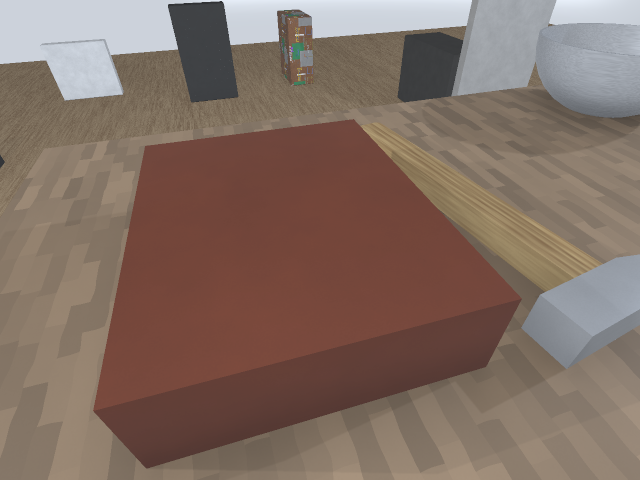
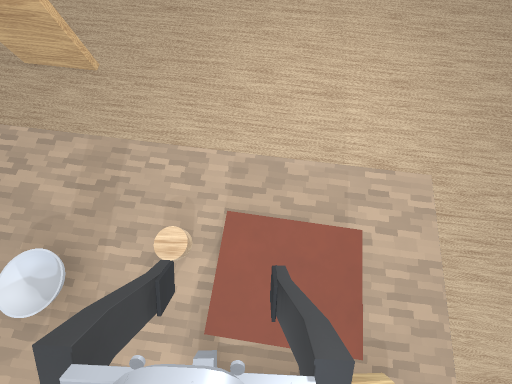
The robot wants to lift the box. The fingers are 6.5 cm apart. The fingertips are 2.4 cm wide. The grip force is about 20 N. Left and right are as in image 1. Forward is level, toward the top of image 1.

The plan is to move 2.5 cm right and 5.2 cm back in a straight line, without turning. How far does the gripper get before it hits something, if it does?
All the way
